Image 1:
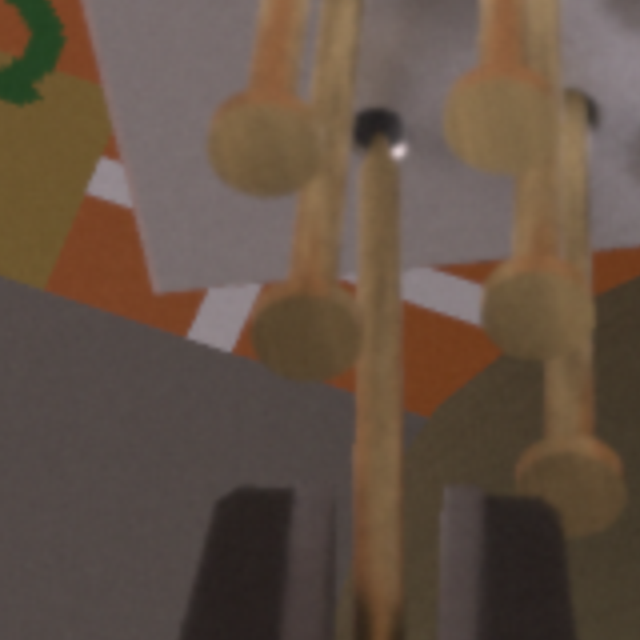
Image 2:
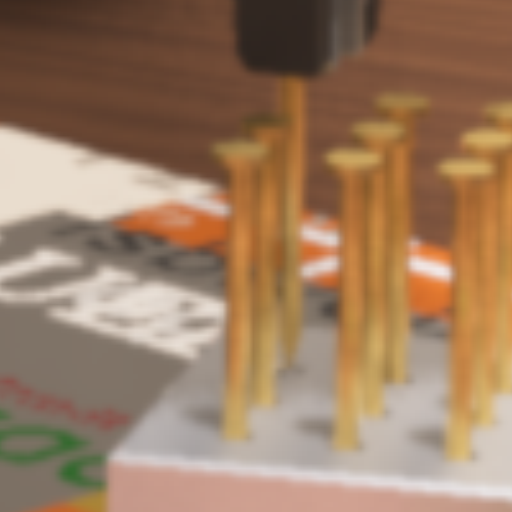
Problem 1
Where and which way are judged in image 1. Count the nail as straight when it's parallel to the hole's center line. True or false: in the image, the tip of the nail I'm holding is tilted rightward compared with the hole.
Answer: False
